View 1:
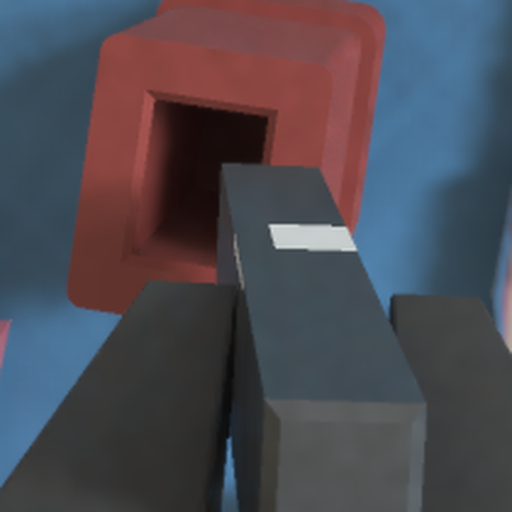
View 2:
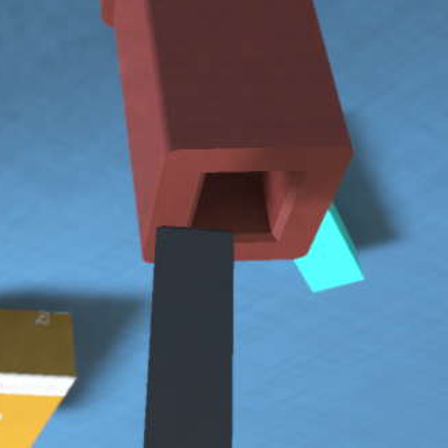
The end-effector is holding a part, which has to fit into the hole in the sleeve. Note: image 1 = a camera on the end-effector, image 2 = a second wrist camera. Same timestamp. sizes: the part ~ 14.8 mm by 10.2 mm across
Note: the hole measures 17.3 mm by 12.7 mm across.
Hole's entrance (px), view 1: (199, 187)
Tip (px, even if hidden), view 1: (266, 233)
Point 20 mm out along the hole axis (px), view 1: (170, 218)
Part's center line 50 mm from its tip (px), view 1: (299, 362)
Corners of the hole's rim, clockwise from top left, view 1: (153, 99), (267, 117), (245, 274), (130, 256)
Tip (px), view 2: (192, 252)
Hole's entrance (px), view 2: (241, 208)
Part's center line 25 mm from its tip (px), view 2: (185, 429)
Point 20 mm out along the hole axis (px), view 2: (266, 337)
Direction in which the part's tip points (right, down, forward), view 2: [0.10, -0.77, 0.63]
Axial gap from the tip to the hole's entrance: 8.2 mm
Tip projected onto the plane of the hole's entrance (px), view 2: (184, 201)
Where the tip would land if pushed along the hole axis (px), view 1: (274, 220)

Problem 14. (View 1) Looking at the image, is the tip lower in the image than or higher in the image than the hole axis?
Lower

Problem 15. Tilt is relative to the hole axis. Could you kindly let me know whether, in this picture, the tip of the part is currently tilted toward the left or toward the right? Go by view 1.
The tip is tilted toward the left.

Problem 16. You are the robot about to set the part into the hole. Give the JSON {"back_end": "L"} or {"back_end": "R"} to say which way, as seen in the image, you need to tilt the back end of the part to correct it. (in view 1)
{"back_end": "L"}

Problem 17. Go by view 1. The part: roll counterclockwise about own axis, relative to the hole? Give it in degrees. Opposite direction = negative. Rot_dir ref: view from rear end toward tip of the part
5

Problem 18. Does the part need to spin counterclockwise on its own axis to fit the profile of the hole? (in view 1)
No

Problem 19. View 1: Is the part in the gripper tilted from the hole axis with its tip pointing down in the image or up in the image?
Up

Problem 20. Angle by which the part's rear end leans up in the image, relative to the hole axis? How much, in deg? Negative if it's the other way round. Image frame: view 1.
-2

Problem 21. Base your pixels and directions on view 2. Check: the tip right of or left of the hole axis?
Left

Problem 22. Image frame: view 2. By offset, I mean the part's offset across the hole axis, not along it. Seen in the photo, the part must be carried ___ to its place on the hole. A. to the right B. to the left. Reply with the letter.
A

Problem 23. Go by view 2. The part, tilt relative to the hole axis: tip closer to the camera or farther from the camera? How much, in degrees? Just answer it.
Farther, 3 degrees

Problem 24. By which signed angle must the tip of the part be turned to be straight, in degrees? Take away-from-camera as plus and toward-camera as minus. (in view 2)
-3°

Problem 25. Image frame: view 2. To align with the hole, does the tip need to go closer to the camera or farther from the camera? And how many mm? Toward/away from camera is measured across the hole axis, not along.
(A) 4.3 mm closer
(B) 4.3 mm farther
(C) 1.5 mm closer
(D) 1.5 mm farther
B

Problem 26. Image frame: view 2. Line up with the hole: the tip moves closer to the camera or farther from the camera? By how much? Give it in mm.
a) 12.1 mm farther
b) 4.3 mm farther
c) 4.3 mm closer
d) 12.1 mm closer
b
